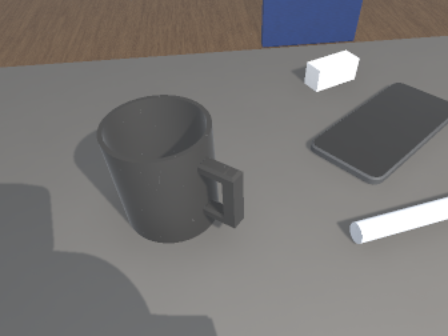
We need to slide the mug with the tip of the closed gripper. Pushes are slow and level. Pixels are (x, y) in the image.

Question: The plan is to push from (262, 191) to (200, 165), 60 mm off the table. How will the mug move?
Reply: It slides along with almost no turn.
